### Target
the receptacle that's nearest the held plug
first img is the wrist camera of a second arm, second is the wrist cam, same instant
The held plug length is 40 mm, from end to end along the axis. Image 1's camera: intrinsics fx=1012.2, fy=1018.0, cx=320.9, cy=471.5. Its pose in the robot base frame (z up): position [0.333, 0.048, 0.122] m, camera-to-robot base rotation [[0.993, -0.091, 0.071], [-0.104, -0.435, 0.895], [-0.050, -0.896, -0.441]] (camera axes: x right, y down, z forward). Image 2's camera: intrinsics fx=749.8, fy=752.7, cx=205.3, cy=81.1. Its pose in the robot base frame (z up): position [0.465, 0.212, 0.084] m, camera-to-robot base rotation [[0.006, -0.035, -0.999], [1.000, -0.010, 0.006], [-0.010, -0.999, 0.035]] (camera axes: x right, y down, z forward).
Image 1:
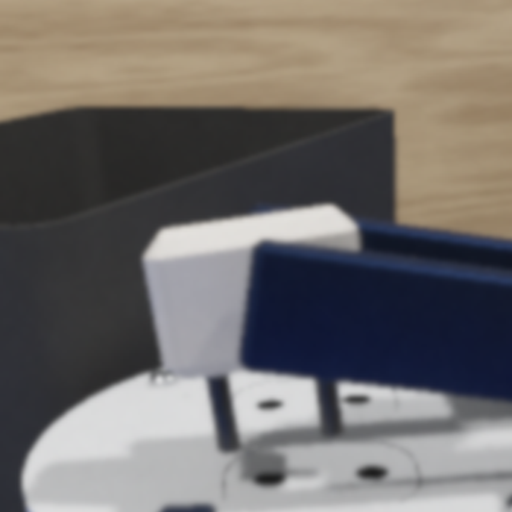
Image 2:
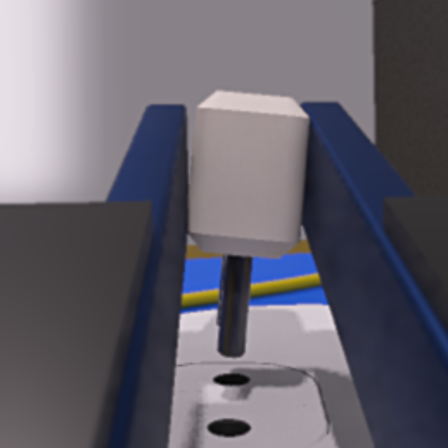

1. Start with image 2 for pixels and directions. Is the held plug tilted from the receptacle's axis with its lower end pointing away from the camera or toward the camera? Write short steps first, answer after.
If it were straight, the held plug would be seen about 73° from end-on
It's seen about 77° from end-on
Its back end leans 77 - 73 = 4° away from the camera, so its lower end points toward the camera
=> toward
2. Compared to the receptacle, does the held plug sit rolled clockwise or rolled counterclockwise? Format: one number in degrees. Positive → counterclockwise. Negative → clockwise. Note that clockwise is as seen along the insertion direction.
+2
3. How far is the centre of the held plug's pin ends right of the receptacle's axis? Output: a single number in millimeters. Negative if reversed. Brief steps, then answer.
Lower end at [229, 340], receptacle at [230, 401]
Gap along the axis ≈ 7.3 mm
Pushed straight in, it lands at [229, 385]
Its miss has a component of 0.4 px left
Scale that way ≈ 6.23 px/mm
Offset = 0.4 / 6.23 = 0.1 mm
=> -0.1
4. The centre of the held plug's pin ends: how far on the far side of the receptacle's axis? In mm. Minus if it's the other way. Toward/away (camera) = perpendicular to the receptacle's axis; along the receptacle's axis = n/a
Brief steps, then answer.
Image 2: lower end at [229, 340], receptacle at [230, 401]
Image 1: lower end at [281, 442], receptacle at [320, 475]
Let g be the gap along the axis, d the offset away from image 2's camera, and s the offset to the right in image 2
s ≈ -0.1 mm
In image 2 it looks 9.3 mm out along the axis: 0.93 g + 0.36 d = 9.3
In image 1 it looks -6.8 mm across the axis (right is positive): -1.0 d - 0.04 s = -6.8
Solving: g = 7.4 mm, d = 6.8 mm
=> +6.8
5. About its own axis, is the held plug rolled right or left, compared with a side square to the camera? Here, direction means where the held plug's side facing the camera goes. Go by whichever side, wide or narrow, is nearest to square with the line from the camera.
right
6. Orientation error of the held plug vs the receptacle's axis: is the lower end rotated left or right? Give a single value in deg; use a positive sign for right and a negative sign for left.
-6
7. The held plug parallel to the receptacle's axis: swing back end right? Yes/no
no
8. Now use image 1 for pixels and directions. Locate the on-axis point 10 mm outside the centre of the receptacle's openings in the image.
[318, 426]
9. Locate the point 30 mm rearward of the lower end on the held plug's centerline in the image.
[256, 278]
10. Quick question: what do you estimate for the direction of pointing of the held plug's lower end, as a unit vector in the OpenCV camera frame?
[0.13, 0.93, 0.35]
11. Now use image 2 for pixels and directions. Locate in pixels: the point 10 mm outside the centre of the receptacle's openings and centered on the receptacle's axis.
[229, 336]
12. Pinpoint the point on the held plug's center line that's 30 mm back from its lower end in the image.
[245, 158]
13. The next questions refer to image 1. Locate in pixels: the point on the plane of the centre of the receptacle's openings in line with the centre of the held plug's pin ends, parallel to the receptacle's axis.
[284, 478]
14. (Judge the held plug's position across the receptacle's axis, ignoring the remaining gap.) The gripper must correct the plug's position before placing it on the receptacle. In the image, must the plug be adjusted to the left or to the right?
To the right
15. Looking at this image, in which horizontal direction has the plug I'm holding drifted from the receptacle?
To the left.
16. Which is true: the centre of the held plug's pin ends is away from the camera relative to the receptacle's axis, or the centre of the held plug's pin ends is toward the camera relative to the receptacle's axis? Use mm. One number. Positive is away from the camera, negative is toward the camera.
-0.2
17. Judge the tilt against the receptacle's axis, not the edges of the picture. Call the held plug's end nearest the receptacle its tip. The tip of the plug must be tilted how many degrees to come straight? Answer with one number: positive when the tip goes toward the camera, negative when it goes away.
-6°
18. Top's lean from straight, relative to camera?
6° away from the camera.
